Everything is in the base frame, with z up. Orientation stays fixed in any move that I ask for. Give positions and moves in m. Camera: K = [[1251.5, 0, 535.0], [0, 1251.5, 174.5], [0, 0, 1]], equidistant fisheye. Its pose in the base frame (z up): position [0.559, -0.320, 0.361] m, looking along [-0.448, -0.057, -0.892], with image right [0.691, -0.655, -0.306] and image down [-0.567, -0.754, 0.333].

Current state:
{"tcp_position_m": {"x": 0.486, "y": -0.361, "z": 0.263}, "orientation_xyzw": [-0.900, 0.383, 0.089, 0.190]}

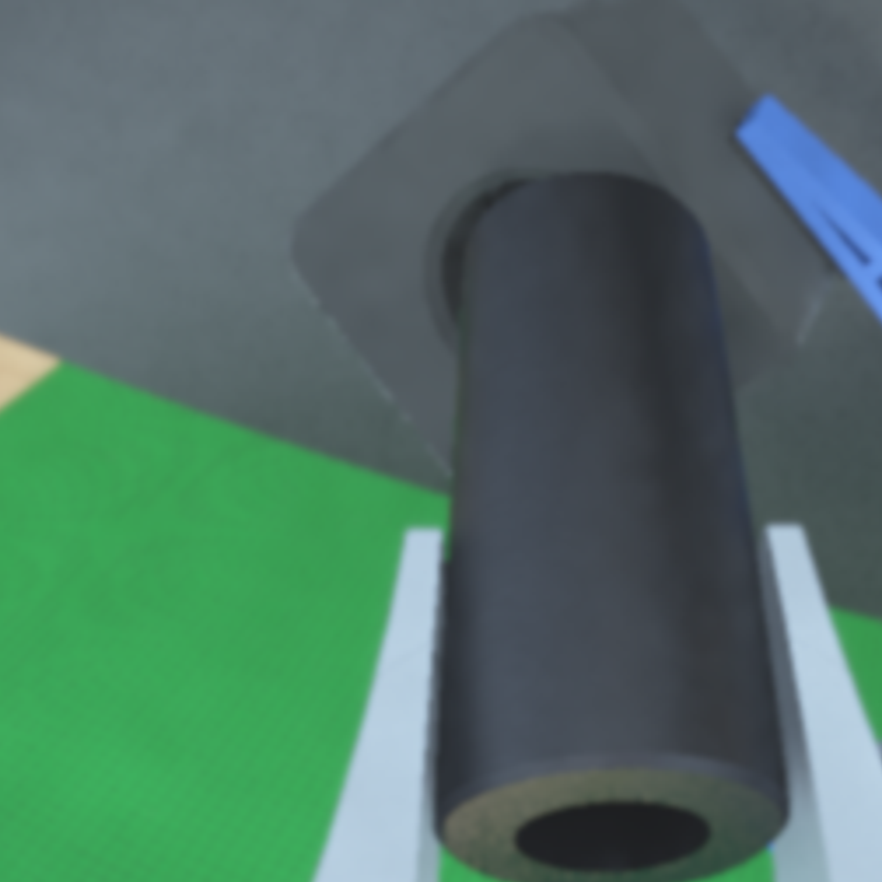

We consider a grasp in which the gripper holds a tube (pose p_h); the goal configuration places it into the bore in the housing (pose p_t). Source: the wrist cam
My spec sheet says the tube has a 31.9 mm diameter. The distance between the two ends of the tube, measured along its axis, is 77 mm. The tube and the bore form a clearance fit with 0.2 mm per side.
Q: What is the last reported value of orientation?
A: [-0.900, 0.383, 0.089, 0.190]

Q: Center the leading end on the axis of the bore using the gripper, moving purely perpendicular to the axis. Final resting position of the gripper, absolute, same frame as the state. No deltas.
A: {"x": 0.472, "y": -0.360, "z": 0.263}
